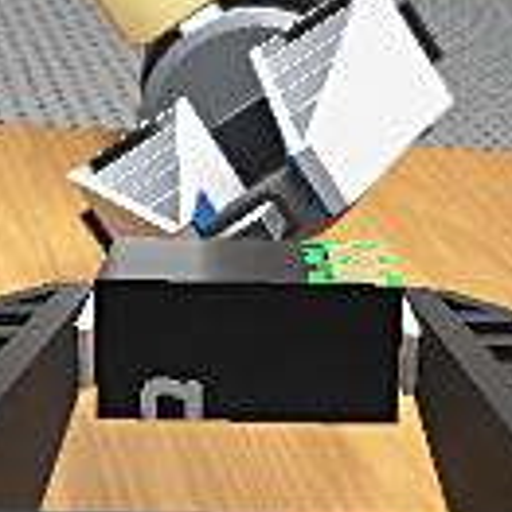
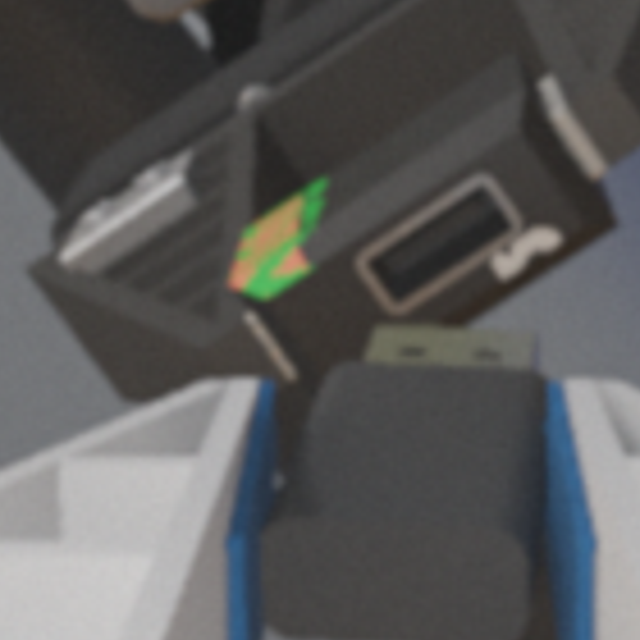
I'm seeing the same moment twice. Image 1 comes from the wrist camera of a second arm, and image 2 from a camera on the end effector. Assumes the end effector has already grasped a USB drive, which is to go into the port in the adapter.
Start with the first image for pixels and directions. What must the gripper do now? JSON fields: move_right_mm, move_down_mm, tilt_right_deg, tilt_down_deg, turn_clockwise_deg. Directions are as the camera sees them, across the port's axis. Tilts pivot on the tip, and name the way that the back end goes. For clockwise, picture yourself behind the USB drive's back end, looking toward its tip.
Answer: {"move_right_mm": 0.1, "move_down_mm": -1.6, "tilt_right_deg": -8, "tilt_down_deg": 0, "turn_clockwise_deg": -34}

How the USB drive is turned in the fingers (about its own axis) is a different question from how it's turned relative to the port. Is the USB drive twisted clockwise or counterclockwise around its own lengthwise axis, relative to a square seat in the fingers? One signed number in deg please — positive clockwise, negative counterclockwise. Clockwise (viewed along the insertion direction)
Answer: 0

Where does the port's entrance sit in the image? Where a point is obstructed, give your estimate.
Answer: [232, 291]

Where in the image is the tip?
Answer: [235, 249]

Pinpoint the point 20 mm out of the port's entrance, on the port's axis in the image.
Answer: [235, 255]

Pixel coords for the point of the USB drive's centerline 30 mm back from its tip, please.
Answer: [263, 212]

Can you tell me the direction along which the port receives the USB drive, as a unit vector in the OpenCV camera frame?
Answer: [-0.03, 0.23, -0.97]

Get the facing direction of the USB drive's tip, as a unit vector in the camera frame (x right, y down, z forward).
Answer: [-0.17, 0.23, -0.96]

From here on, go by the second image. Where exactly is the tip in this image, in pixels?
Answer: [457, 356]

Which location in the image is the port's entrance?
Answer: [439, 244]

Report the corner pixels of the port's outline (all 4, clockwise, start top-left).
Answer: [362, 261], [483, 180], [516, 227], [395, 308]

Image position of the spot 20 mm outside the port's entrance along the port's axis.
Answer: [442, 302]

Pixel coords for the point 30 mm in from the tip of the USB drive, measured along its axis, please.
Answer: [409, 522]

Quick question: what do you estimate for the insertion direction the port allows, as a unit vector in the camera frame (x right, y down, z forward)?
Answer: [0.00, -0.24, 0.97]

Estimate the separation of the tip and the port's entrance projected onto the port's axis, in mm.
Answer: 30.8 mm

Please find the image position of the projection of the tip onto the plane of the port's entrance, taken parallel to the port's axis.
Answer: [451, 259]

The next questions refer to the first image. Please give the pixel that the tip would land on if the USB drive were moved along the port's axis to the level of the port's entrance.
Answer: [231, 304]

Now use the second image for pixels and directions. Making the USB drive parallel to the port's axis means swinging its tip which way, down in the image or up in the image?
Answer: down
